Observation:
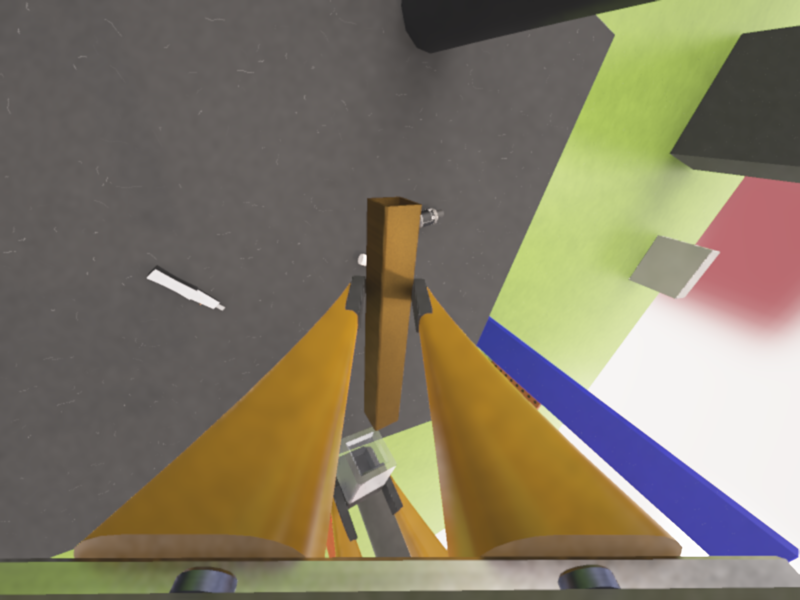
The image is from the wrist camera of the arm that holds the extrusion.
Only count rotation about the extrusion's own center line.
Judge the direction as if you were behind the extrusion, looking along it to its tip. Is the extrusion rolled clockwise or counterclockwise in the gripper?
Counterclockwise
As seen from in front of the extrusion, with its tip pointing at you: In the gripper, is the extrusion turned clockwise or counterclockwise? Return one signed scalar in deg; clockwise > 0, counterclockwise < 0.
30
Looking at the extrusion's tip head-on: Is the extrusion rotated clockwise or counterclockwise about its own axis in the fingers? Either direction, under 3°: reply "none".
Clockwise
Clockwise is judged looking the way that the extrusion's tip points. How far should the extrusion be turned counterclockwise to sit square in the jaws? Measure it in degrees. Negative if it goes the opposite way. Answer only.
-30
